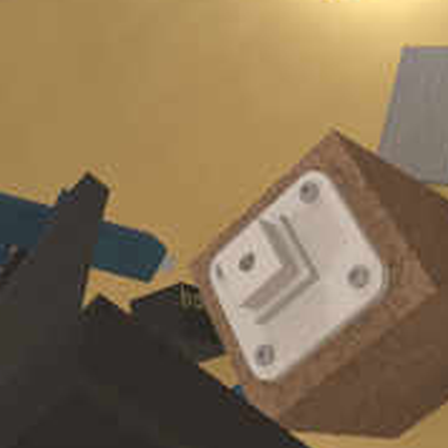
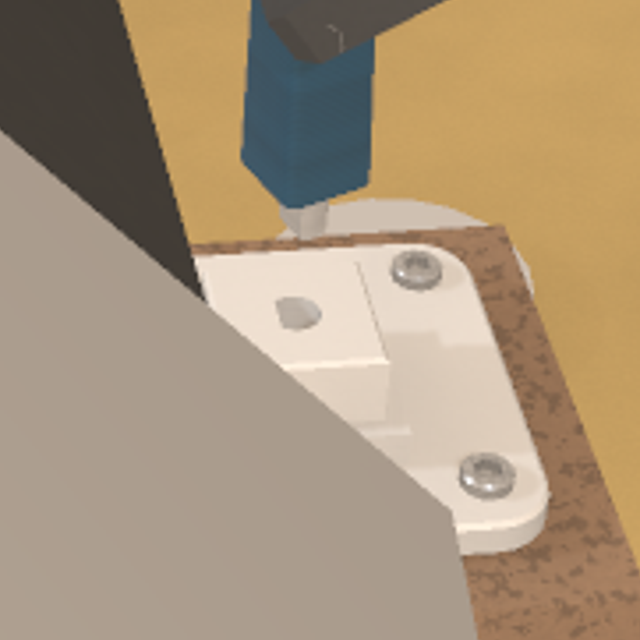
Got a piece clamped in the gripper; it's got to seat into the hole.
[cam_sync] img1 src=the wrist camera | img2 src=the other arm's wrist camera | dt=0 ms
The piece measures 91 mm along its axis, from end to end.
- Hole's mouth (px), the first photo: (246, 261)
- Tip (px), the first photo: (169, 263)
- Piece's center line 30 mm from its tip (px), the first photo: (50, 230)
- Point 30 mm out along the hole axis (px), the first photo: (148, 229)
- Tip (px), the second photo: (302, 225)
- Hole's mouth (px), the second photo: (294, 313)
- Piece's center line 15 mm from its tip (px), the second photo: (309, 77)
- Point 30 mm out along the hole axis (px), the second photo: (314, 27)
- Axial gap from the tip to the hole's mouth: 16.0 mm
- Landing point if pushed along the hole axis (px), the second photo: (291, 374)
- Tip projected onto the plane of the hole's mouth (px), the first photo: (219, 278)
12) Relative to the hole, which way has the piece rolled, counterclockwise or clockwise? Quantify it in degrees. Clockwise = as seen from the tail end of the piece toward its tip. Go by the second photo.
Hard to tell from this view: somewhere between 15 degrees counterclockwise and 44 degrees counterclockwise. I'd look again from closer, or from another side.
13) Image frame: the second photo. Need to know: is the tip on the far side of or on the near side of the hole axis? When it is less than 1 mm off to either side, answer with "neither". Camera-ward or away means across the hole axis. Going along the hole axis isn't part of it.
Near side
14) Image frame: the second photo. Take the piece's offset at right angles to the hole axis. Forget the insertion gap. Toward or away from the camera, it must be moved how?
Away from the camera
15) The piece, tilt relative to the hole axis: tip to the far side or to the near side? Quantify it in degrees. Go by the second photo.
Far side, 2 degrees
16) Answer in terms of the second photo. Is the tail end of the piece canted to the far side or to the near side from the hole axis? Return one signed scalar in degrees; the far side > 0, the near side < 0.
-2
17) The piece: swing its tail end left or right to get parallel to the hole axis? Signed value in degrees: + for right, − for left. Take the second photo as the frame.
+1
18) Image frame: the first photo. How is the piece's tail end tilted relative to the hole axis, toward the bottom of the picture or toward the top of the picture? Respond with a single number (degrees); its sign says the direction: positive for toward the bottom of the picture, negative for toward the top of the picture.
+1
